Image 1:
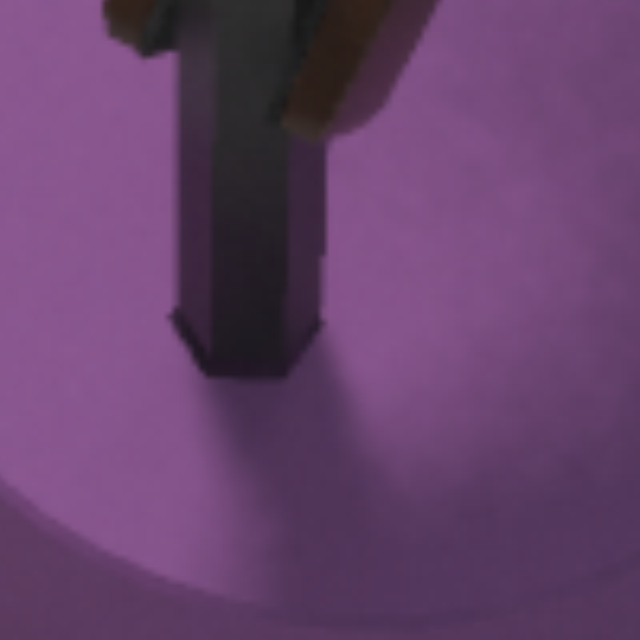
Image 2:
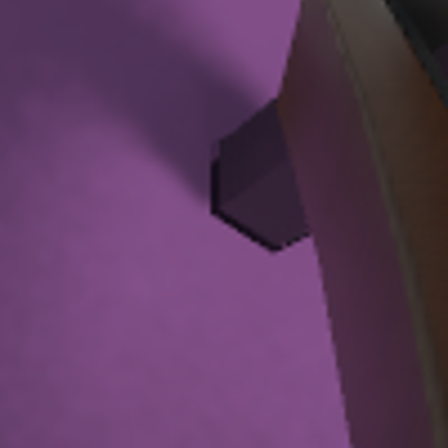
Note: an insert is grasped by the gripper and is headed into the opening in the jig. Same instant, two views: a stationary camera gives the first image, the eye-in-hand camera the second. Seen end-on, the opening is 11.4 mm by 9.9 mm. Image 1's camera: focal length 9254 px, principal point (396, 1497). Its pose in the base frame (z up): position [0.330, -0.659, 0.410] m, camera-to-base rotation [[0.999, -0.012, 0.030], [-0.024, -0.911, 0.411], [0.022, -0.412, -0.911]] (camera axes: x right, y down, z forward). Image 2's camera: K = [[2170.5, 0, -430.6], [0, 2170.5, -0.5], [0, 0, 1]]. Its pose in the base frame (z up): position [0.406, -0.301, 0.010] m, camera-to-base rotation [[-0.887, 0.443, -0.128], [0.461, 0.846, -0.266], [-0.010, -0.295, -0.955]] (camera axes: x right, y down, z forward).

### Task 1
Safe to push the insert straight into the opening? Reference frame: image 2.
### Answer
Yes. It's lined up and straight, so slide it straight in.
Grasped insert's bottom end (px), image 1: (249, 307)
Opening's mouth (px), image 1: (246, 320)
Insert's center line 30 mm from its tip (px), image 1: (253, 76)
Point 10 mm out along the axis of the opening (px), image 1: (247, 245)
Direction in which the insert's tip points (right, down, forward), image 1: [-0.02, 0.41, 0.91]
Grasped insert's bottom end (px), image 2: (276, 182)
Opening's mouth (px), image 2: (271, 183)
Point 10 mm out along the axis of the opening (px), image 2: (311, 155)
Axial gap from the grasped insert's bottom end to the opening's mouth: 0.002 m
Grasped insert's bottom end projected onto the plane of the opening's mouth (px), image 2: (270, 186)
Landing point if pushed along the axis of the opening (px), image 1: (249, 318)
